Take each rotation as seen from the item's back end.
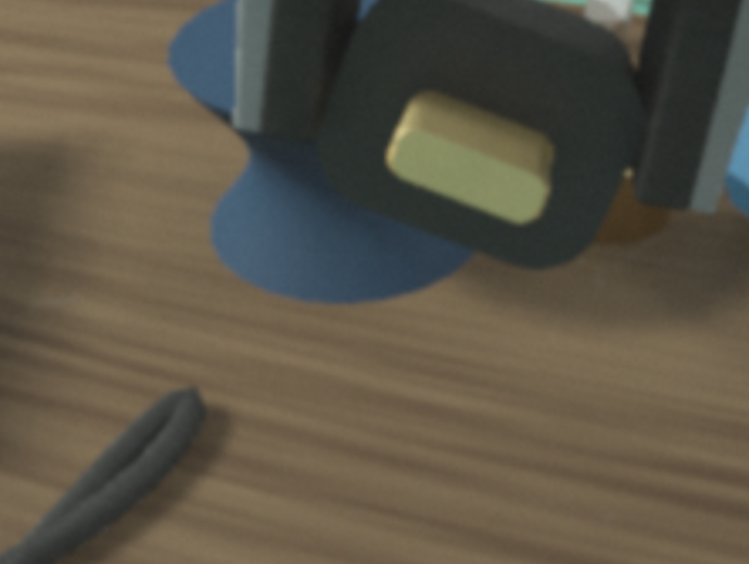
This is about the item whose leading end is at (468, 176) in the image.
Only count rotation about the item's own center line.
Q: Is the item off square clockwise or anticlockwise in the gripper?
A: anticlockwise
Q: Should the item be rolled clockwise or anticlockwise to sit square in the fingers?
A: clockwise
